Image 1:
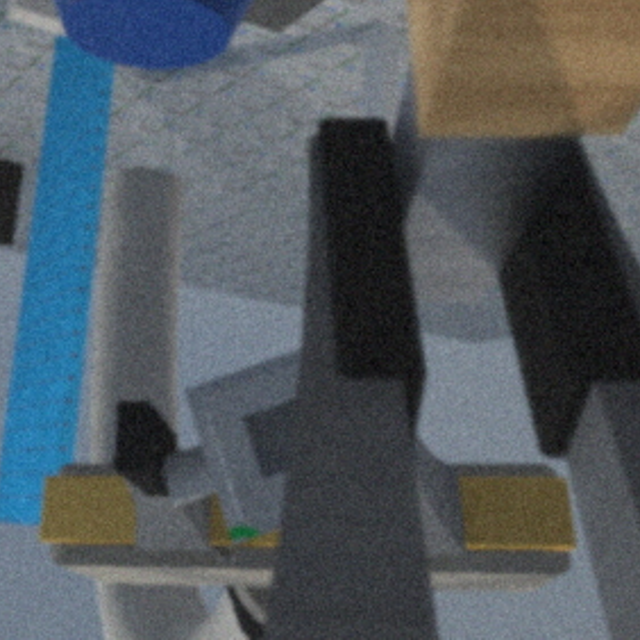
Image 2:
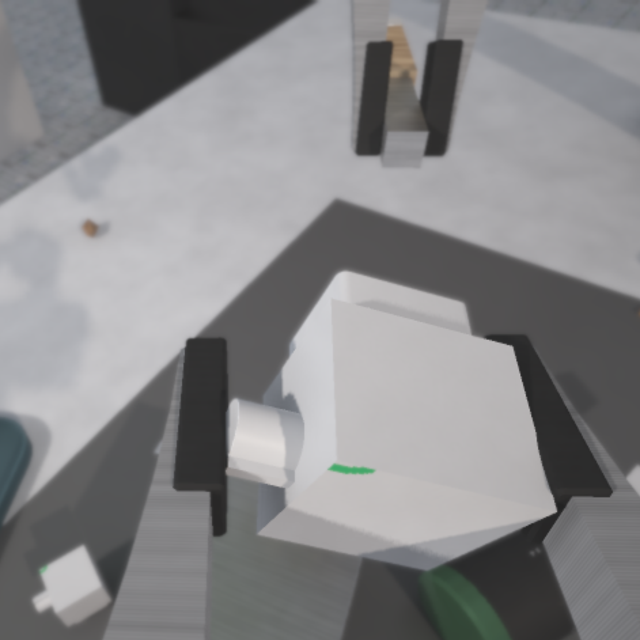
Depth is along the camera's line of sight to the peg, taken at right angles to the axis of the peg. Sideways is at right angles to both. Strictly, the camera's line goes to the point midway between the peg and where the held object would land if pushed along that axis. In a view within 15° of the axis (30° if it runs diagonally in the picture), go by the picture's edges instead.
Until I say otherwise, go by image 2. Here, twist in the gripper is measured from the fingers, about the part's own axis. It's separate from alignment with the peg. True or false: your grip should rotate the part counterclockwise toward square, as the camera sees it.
True
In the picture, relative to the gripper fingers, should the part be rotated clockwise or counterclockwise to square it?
It should be rotated counterclockwise.
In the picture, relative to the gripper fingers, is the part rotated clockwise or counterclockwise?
It's rotated clockwise.
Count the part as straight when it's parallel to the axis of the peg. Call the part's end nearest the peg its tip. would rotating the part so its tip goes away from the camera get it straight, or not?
yes
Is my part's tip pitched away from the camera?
No.
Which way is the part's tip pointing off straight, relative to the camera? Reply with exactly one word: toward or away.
toward
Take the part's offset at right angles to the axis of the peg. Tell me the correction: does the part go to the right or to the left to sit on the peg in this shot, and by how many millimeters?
To the right, 10.9 millimeters
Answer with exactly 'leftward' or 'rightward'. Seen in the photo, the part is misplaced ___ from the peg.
leftward
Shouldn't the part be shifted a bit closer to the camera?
No
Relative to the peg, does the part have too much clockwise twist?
Yes.
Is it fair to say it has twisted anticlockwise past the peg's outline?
No
